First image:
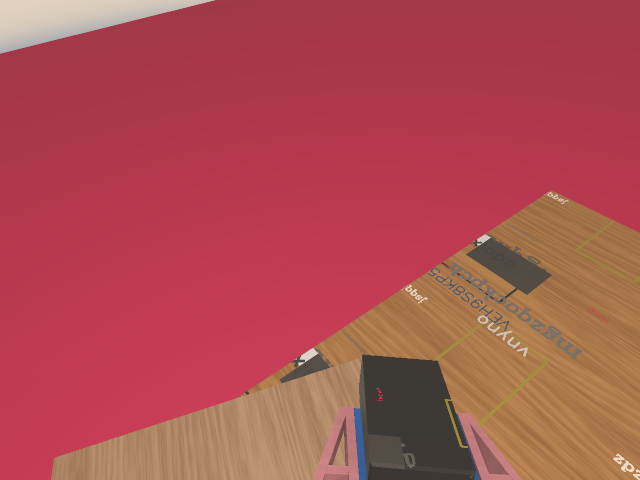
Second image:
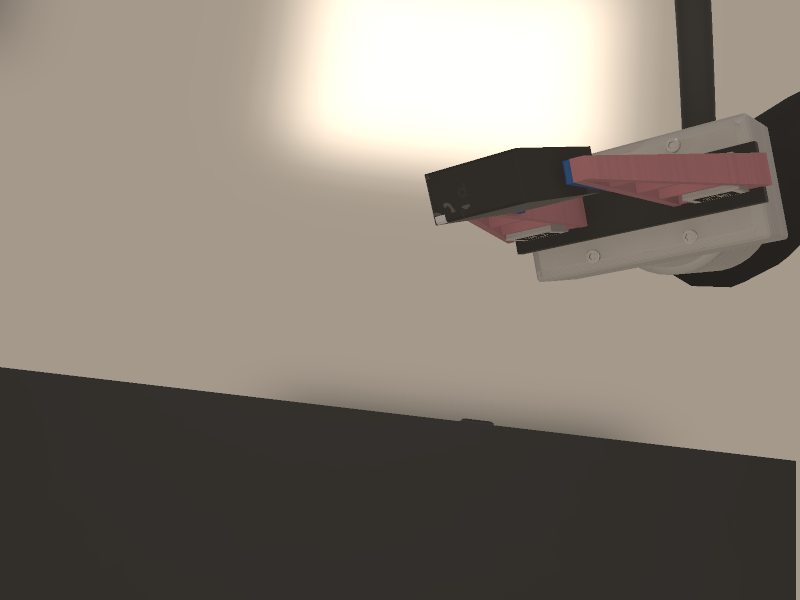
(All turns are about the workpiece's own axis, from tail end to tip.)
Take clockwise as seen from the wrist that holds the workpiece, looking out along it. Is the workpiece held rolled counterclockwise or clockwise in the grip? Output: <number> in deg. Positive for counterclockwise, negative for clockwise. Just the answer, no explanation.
-0.1
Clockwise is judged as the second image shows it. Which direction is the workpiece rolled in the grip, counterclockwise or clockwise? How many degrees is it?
Counterclockwise, 0.1°
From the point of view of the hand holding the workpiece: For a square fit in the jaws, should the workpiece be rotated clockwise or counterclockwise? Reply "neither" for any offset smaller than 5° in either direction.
neither
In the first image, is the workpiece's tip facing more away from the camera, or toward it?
Away
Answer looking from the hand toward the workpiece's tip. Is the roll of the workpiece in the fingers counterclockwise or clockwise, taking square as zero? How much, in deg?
Clockwise, 0.1°
